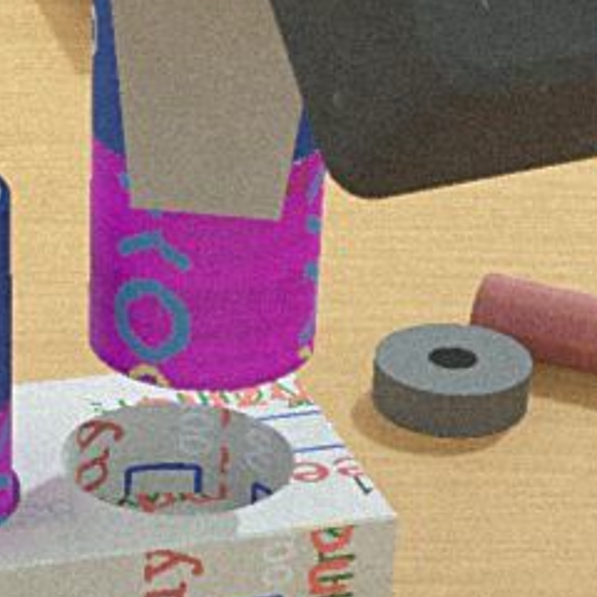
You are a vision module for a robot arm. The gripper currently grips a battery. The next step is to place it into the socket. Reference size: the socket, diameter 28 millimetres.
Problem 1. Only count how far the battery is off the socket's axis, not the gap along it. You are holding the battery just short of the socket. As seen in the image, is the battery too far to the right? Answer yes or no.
Yes
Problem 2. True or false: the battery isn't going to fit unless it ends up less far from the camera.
False
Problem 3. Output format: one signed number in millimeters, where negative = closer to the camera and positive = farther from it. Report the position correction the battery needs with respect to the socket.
3
